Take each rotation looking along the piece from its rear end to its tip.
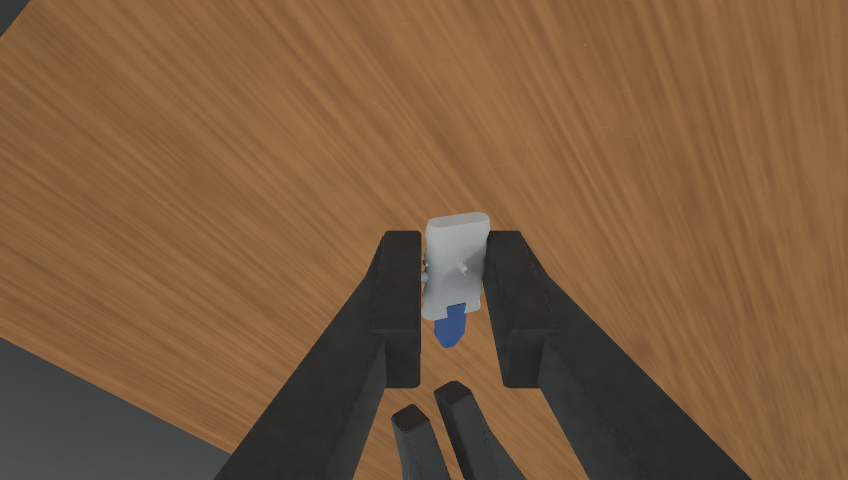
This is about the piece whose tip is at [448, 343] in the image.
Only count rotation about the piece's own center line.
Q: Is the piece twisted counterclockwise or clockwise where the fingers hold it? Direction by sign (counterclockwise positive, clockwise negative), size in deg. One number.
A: 22

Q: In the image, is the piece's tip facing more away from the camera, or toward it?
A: away
